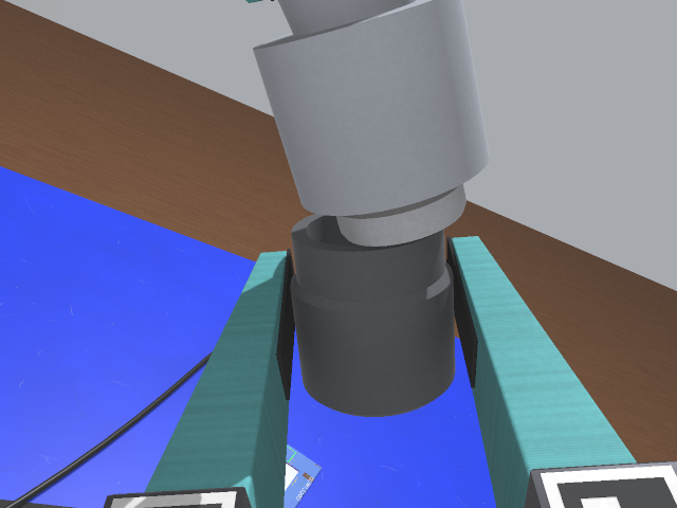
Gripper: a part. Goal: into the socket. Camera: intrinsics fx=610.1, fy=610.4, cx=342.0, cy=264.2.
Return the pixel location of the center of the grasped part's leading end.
[403, 218]
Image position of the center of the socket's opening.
[366, 224]
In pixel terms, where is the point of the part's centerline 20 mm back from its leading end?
[378, 115]
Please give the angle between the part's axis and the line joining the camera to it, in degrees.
69
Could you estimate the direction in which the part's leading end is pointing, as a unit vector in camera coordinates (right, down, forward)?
[0.26, 0.88, 0.40]
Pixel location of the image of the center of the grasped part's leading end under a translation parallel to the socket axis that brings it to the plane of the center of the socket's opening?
[403, 230]
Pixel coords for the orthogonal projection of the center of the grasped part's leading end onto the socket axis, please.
[366, 213]
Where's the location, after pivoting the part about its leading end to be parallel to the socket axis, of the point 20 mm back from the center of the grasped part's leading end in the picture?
[397, 110]
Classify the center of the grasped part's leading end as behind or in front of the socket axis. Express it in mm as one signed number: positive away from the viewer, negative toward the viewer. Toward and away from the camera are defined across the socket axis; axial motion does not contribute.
-5.0
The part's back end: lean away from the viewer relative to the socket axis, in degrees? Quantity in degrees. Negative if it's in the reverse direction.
-3
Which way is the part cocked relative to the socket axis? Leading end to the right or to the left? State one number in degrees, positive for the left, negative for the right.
-10
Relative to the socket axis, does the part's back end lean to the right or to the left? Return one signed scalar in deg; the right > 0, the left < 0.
-10
